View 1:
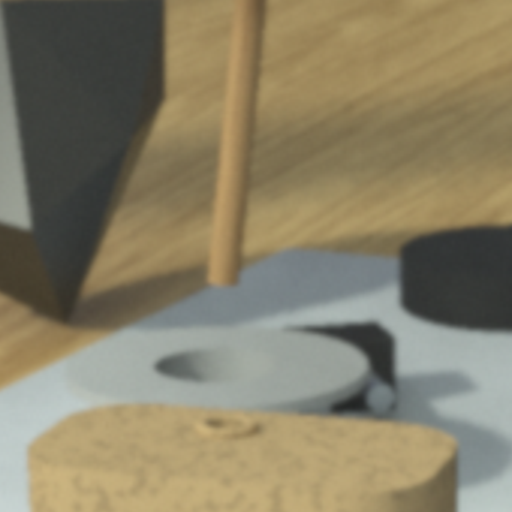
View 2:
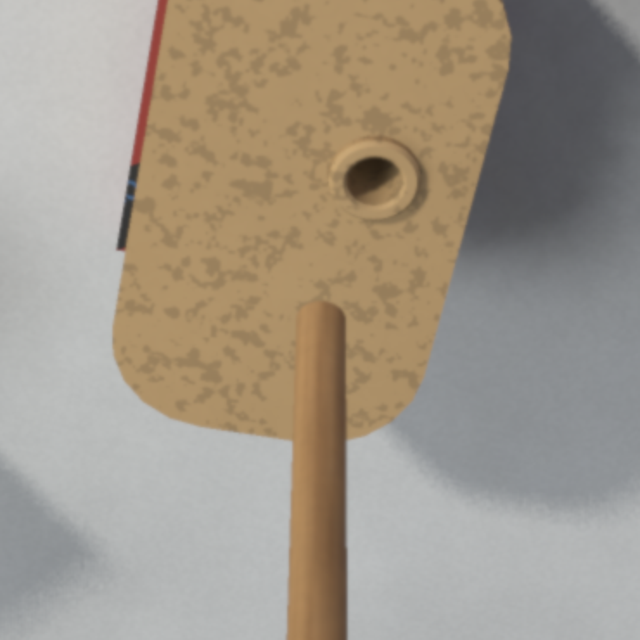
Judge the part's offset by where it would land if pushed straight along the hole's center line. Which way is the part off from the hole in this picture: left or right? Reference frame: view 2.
left
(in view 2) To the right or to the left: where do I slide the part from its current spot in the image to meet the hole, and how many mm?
To the right, 5 mm
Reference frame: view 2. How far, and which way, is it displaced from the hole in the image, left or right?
5 mm left
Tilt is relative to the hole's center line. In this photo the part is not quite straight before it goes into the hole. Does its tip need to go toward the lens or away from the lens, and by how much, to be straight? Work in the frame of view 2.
Away from the lens, 7°
